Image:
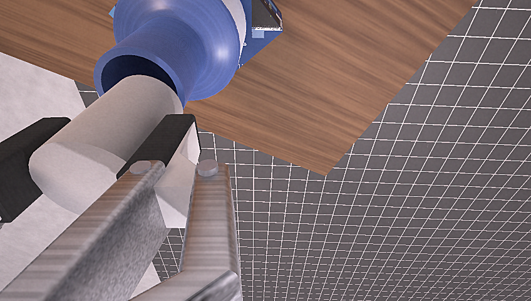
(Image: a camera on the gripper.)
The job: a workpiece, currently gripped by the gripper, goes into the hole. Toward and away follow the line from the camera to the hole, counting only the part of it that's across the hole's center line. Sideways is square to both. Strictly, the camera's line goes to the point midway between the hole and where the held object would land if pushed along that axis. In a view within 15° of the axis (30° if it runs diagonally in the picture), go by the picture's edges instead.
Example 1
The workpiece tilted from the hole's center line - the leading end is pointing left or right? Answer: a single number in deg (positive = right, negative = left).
0.2
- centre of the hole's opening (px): (140, 91)
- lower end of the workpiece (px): (148, 107)
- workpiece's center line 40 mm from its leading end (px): (100, 174)
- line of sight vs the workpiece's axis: 38.2 deg
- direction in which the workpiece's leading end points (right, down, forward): [0.02, -0.62, 0.78]
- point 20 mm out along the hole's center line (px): (119, 117)
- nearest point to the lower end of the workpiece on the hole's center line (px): (135, 97)
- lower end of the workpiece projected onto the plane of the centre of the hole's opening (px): (152, 101)
